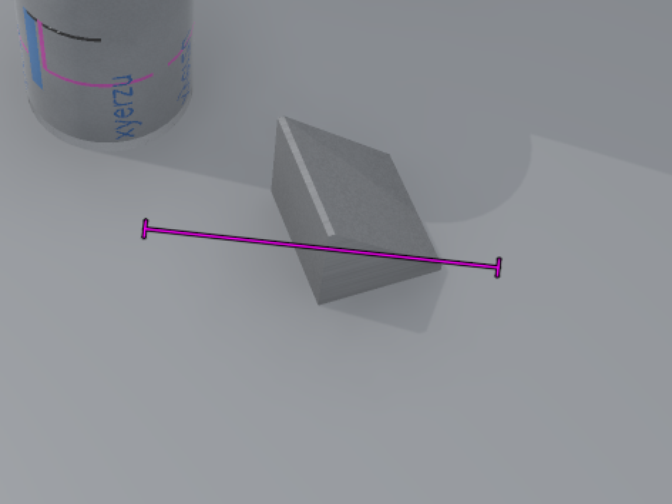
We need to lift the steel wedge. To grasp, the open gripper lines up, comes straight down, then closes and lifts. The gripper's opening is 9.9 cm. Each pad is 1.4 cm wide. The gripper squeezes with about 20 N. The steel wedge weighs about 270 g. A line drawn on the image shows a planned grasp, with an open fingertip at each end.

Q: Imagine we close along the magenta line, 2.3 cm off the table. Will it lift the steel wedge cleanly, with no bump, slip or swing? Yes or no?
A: No
